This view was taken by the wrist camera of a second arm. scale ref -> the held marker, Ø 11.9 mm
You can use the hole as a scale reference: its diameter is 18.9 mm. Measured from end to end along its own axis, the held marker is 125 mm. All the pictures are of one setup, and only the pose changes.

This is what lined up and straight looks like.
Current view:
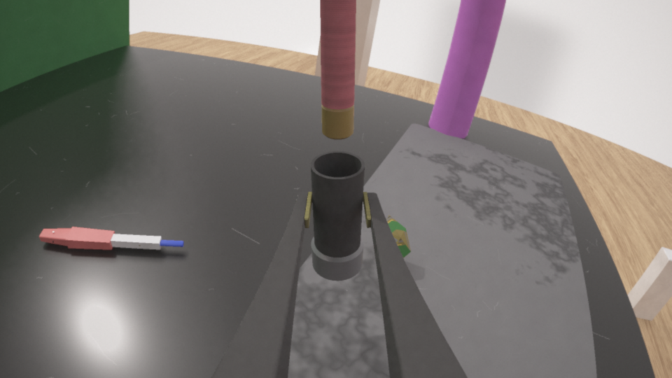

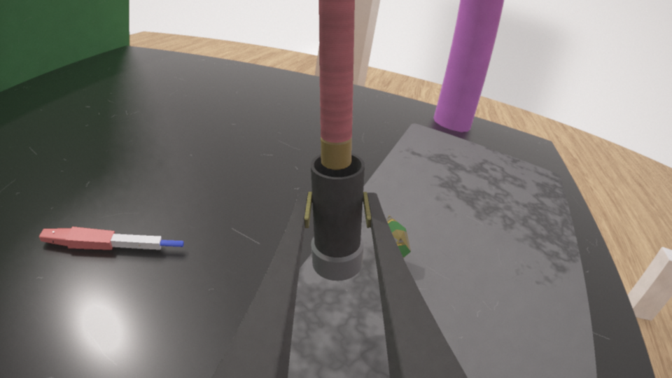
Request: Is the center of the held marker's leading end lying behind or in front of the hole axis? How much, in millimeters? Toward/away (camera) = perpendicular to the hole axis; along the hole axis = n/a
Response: 0 mm

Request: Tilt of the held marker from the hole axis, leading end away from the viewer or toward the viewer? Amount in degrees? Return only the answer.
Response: 0.1° away

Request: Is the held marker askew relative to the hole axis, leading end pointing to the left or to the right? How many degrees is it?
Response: 0.1° left

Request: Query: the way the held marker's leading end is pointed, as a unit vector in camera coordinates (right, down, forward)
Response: [0.00, 0.82, 0.58]

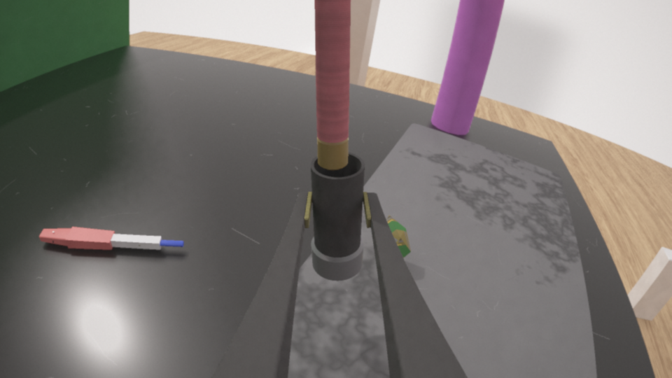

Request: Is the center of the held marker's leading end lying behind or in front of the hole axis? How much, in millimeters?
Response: 0 mm

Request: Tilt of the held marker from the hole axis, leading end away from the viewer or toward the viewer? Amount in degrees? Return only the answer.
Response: 0.1° away

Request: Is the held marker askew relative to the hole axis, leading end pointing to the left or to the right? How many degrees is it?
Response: 0.1° left

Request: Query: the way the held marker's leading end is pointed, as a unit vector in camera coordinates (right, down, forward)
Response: [0.00, 0.82, 0.58]

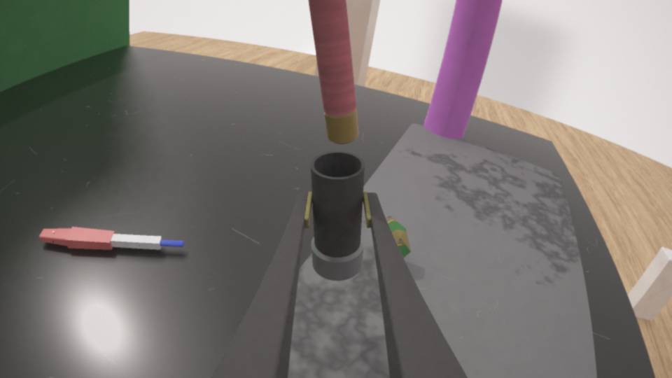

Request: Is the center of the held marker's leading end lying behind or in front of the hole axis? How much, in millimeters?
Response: 0 mm

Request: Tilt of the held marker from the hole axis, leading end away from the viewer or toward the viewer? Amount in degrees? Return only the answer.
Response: 4.6° away

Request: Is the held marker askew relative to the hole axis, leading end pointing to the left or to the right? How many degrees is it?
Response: 6.1° right

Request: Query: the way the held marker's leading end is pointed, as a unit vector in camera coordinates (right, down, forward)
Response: [0.11, 0.77, 0.63]
